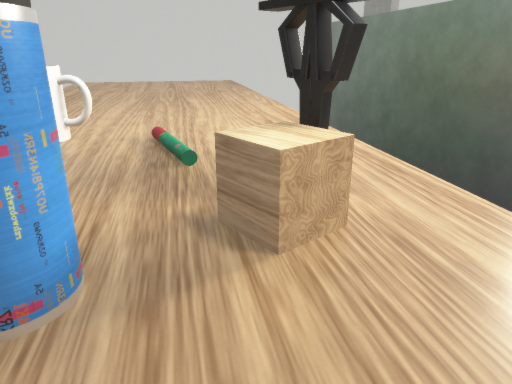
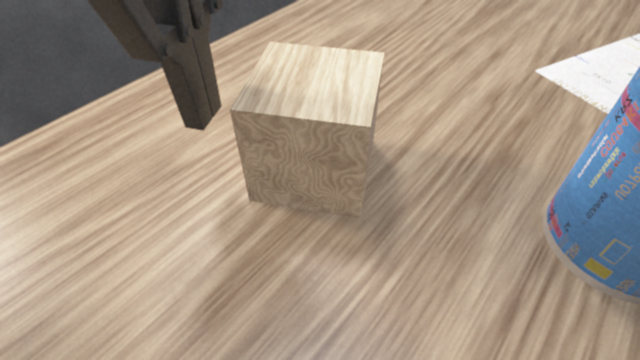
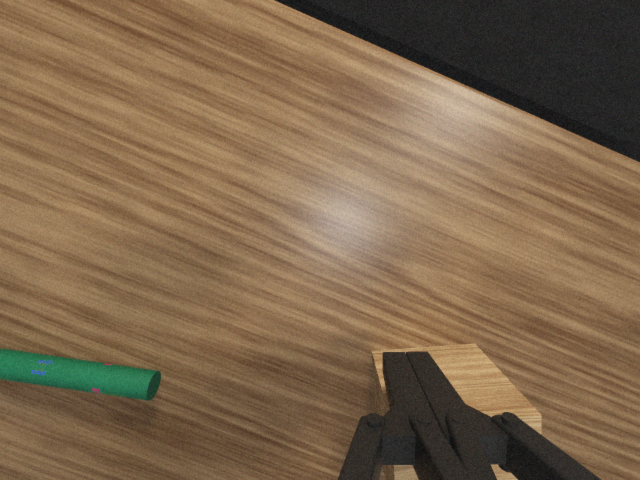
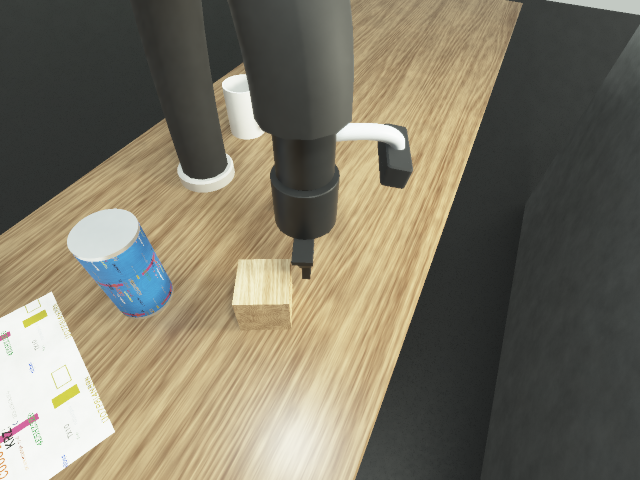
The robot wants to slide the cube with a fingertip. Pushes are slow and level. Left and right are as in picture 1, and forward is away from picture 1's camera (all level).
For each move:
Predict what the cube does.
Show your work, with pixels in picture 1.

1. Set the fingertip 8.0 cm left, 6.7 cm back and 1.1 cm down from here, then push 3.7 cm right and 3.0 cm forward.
Center of mass: (282, 180)
Path: (190, 183) to (254, 168)
Looking along the push, its line passes 1.9 cm left of the center of mass.
Pushing on the left turns it clockwise.
Answer: It slides, and turns clockwise by about 15° (seen from above).
